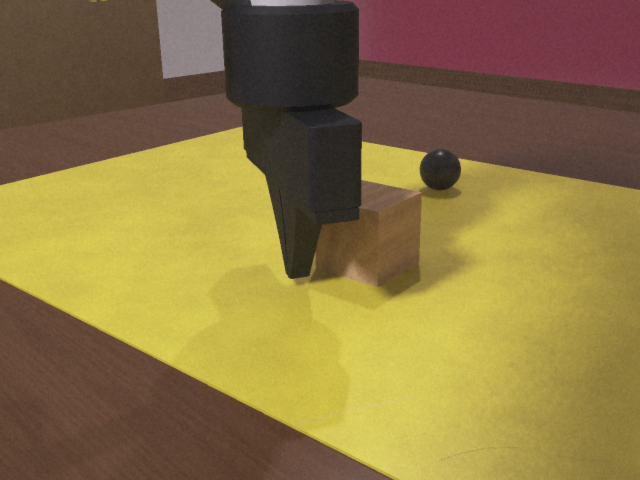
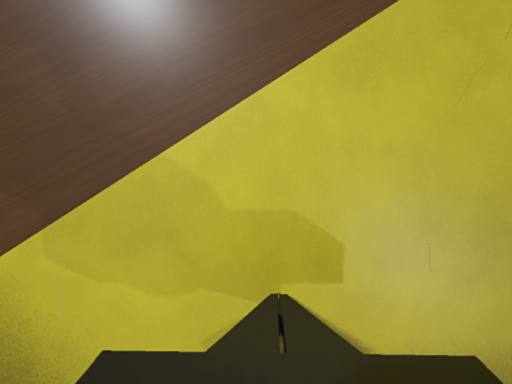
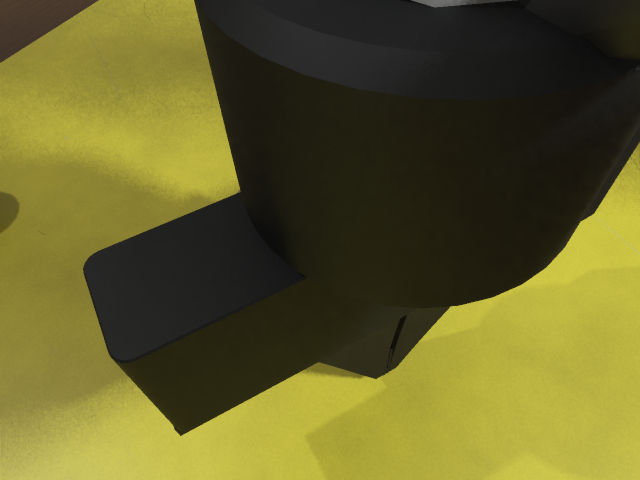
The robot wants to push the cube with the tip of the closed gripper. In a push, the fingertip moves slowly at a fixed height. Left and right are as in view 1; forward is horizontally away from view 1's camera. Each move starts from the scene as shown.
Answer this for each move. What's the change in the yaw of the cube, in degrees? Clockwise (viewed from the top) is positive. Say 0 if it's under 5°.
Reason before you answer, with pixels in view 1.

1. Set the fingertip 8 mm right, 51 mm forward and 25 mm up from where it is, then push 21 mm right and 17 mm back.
Center of mass: (368, 230)
Path: (312, 202) to (348, 211)
The line of the push goes through the center of mass.
That leaves almost no lever to turn it.
Answer: 0

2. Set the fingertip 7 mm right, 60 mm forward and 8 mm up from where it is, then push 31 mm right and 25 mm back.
Center of mass: (368, 230)
Path: (310, 224) to (363, 238)
Looking along the push, its line passes 6 mm left of the center of mass.
Pushing on the left turns it clockwise.
Answer: 12
